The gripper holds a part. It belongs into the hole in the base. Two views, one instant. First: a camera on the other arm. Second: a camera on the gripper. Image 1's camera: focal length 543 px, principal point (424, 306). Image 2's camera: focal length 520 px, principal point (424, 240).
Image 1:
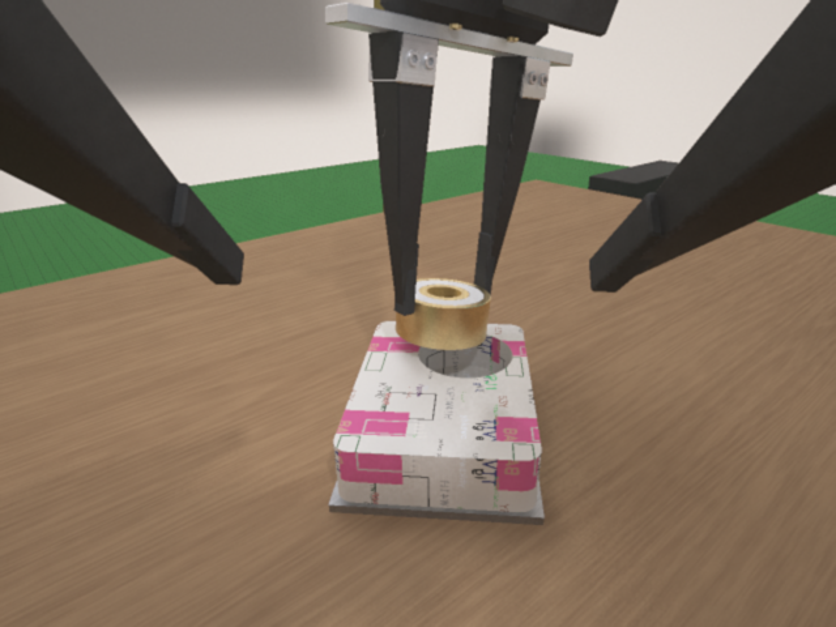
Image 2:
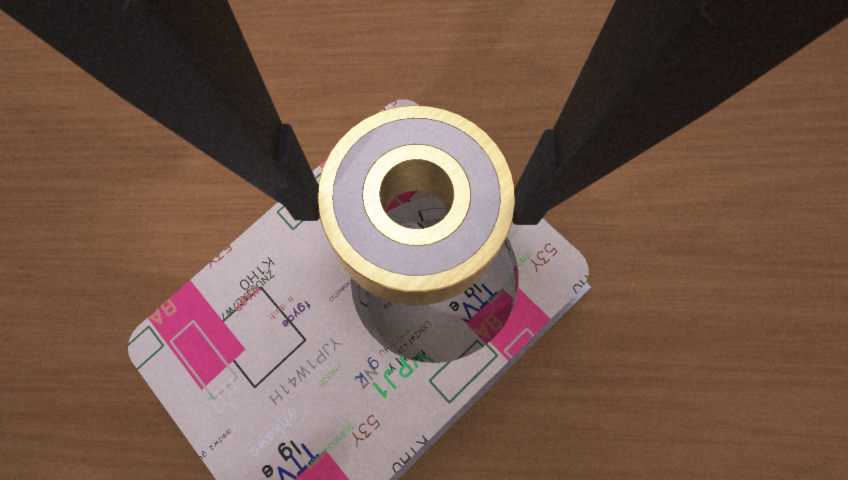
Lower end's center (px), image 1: (440, 331)
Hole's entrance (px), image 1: (465, 353)
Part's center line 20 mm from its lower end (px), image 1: (444, 293)
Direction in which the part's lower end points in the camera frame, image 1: [-0.07, 0.94, 0.33]
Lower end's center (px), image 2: (416, 220)
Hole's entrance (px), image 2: (433, 276)
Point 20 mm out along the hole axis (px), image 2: (426, 260)
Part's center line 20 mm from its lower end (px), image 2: (416, 194)
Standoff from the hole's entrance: 9 mm
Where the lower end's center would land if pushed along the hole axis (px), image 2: (419, 229)
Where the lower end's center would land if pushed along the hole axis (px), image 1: (440, 345)

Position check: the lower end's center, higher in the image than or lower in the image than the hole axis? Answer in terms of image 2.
Higher

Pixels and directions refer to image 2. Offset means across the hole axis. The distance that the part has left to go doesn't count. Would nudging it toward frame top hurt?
Yes

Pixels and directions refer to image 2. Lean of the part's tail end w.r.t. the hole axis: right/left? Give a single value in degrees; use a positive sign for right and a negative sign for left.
+7

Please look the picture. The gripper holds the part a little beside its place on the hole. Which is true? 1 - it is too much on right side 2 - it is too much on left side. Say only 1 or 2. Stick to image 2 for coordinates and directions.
2

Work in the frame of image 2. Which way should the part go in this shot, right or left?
It should go right.
